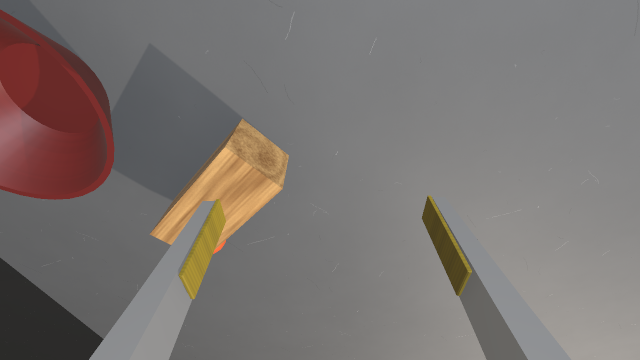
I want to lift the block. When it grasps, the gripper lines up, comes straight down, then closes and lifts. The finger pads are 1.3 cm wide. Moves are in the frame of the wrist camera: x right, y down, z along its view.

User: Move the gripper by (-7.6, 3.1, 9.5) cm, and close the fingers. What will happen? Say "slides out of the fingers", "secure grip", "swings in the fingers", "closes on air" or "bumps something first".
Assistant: slides out of the fingers
